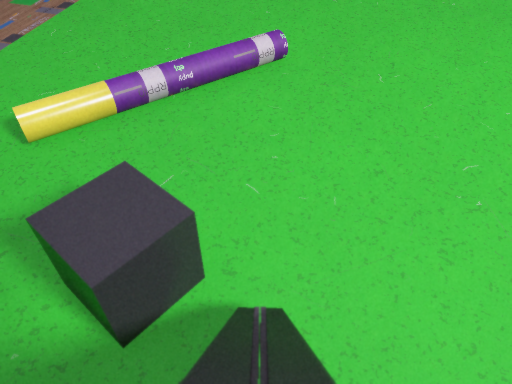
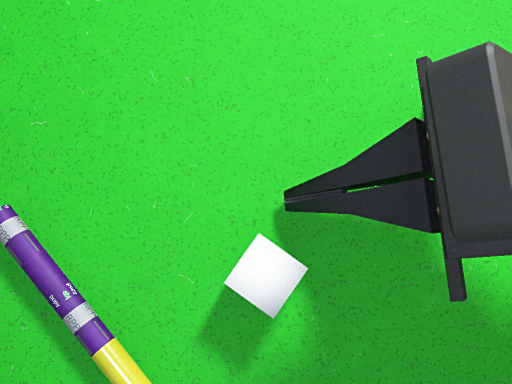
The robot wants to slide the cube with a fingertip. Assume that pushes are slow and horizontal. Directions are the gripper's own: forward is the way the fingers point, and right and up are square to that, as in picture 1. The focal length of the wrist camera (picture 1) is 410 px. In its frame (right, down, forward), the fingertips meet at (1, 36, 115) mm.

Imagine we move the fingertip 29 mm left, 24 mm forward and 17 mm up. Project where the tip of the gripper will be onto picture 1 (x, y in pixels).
(173, 234)

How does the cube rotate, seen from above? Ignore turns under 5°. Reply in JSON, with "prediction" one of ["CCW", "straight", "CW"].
{"prediction": "CCW"}

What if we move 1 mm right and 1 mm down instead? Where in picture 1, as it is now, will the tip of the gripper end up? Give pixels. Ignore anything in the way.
(262, 322)
